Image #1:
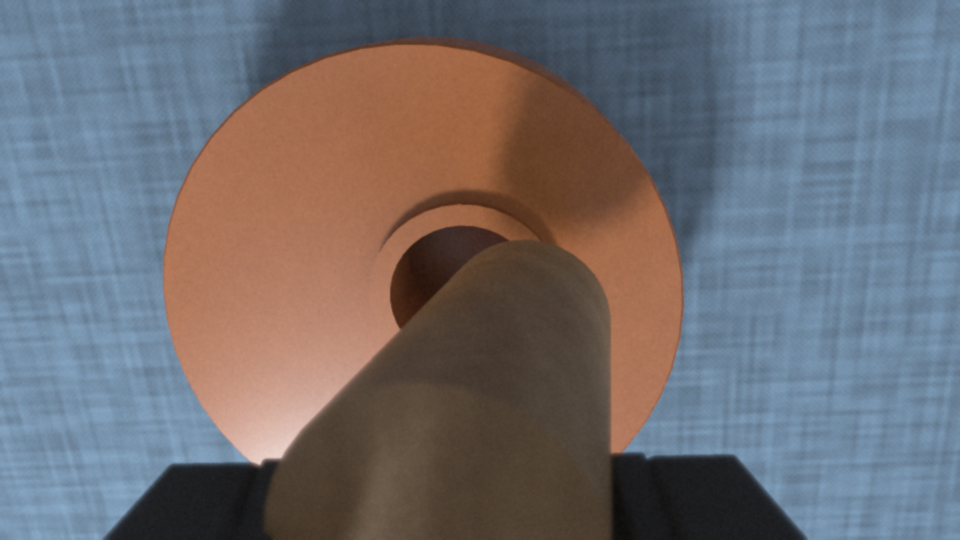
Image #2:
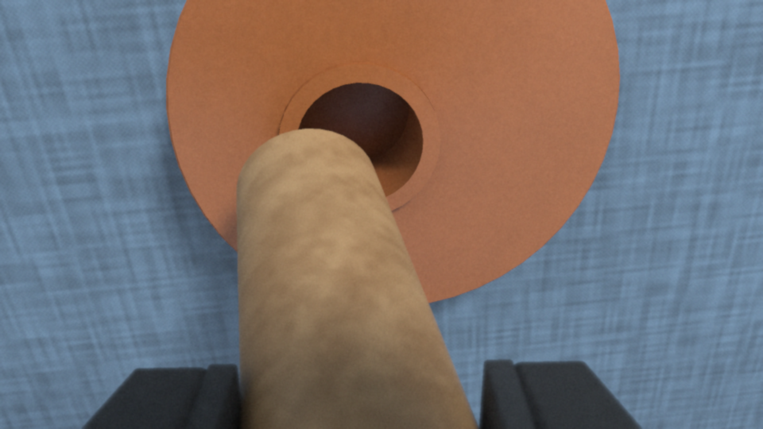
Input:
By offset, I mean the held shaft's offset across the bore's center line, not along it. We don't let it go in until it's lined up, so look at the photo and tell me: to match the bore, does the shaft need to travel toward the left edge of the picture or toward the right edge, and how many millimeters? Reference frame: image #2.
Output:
Toward the right edge, 8.2 mm
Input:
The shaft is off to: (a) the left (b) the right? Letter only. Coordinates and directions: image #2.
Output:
a
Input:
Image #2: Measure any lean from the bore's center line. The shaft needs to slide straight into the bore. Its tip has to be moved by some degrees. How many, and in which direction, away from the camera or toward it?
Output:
7 degrees, away from the camera.
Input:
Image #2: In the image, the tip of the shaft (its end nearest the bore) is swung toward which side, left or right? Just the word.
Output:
left
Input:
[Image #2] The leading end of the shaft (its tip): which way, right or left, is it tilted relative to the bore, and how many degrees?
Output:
Left, 7°
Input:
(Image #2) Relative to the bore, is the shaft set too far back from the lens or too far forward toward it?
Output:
Too far back from the lens, 1.8 mm.
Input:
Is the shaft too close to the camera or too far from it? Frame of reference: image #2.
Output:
Too far
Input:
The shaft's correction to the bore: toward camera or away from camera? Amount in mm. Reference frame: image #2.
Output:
Toward camera, 1.8 mm.
